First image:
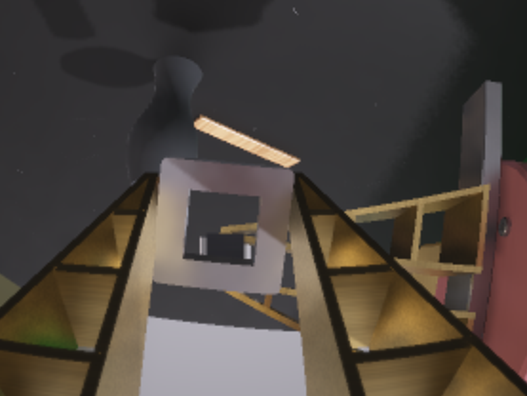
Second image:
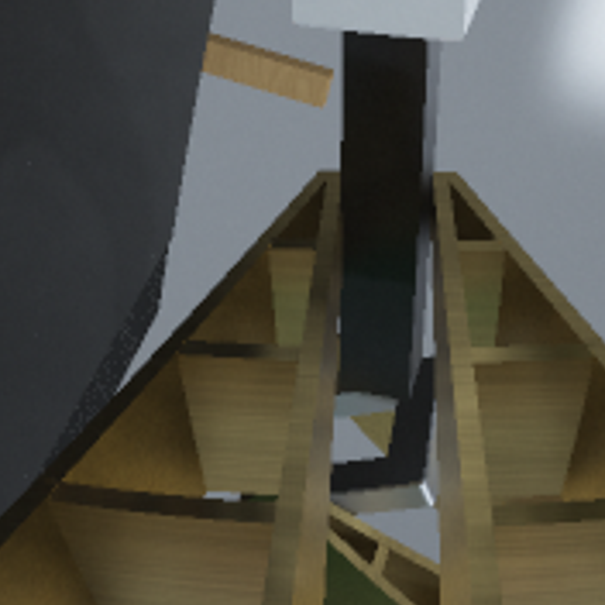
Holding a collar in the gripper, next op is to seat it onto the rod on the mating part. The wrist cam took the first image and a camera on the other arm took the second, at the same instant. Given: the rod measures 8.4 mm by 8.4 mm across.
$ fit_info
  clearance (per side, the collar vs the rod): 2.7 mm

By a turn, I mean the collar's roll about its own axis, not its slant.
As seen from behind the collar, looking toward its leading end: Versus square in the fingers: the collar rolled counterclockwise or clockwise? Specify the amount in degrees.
6° clockwise
